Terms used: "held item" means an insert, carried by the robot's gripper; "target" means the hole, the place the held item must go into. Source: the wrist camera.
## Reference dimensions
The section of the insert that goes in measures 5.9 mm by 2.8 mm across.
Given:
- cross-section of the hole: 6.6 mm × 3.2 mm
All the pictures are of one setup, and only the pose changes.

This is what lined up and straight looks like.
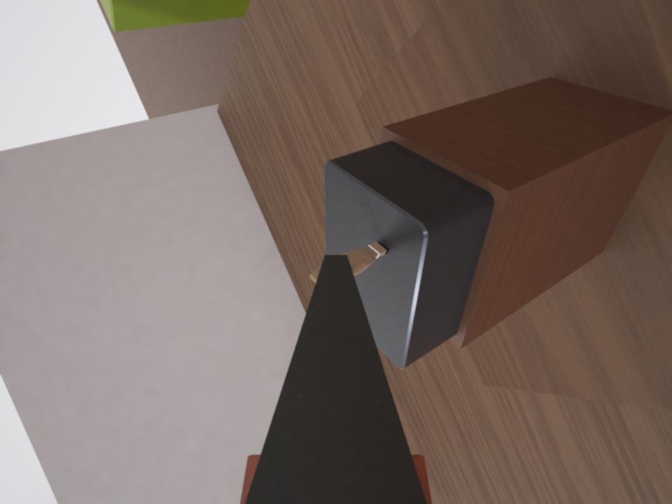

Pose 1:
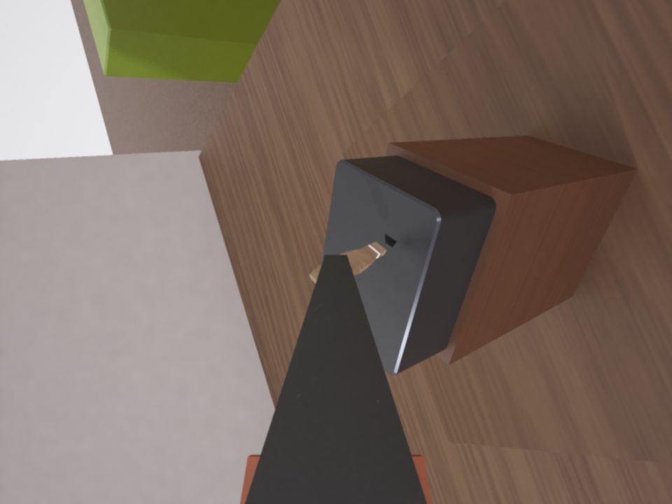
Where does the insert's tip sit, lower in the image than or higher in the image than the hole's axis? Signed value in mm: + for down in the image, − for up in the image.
2

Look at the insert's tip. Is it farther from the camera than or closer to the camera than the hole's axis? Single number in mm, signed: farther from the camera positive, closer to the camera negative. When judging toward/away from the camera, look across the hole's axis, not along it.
-1

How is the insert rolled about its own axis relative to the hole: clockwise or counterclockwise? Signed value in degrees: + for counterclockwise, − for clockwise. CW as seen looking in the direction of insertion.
-4

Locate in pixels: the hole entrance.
[389, 241]

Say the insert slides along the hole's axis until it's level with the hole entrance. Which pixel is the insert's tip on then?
[393, 245]

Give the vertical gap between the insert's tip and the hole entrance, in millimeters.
6
